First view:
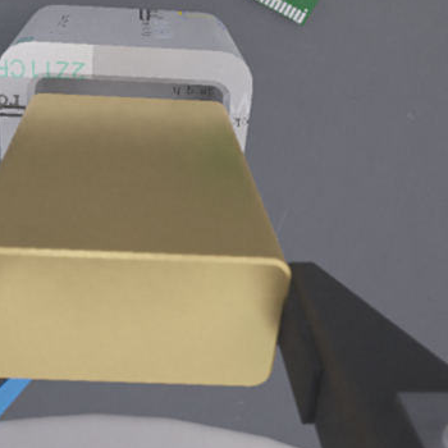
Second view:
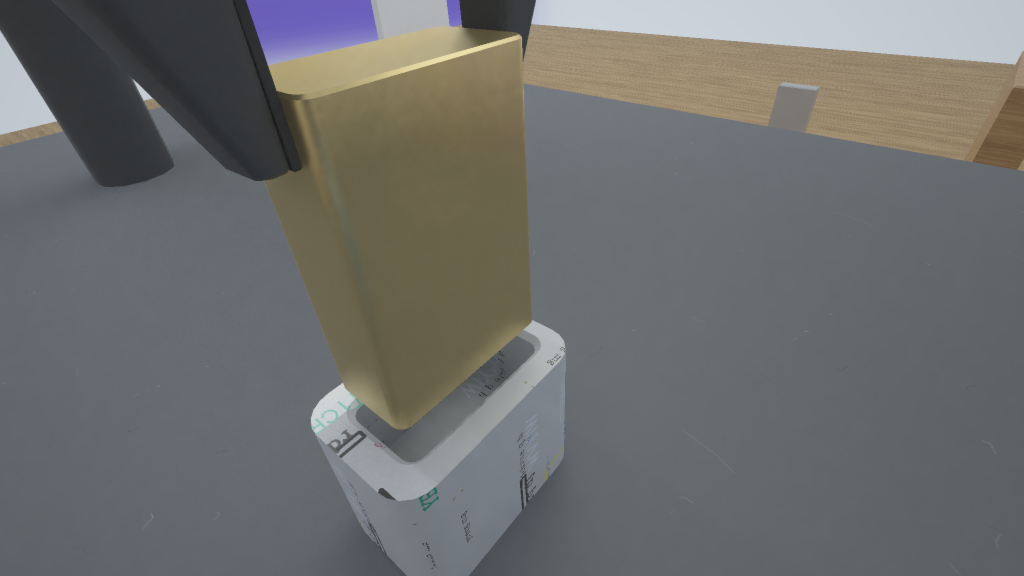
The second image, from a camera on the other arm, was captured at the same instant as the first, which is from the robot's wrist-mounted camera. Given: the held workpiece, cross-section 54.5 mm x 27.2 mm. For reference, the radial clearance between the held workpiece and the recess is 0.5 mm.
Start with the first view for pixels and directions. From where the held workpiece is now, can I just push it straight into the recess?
Yes. It's lined up and straight, so guide it straight in.

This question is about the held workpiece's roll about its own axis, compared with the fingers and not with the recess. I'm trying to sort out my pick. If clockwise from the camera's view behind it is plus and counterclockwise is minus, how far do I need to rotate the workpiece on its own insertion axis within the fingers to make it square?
-3°

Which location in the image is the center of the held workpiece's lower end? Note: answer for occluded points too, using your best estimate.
(126, 143)

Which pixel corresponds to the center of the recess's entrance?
(127, 129)

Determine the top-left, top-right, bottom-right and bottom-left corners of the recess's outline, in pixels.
(33, 78), (225, 88), (215, 176), (35, 168)

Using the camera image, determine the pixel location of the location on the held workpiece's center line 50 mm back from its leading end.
(124, 232)

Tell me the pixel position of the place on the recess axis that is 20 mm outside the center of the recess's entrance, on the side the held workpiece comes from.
(126, 155)

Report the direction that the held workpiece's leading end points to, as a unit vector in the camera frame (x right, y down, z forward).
[-0.01, -0.46, 0.89]

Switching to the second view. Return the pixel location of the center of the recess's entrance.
(449, 375)

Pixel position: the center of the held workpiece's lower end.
(444, 350)

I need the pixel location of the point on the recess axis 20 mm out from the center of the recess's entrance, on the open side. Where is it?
(439, 327)

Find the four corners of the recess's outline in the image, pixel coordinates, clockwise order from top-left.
(347, 410), (477, 310), (539, 343), (411, 463)

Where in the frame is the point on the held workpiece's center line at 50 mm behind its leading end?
(414, 196)

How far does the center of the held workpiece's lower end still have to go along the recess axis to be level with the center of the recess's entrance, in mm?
10.9 mm

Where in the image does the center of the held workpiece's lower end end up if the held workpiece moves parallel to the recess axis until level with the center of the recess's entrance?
(449, 375)

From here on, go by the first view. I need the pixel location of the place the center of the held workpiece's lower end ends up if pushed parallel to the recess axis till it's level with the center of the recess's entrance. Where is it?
(127, 129)

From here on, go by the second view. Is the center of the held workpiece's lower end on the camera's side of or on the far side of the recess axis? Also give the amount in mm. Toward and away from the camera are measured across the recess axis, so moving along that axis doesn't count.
camera's side, 0.1 mm
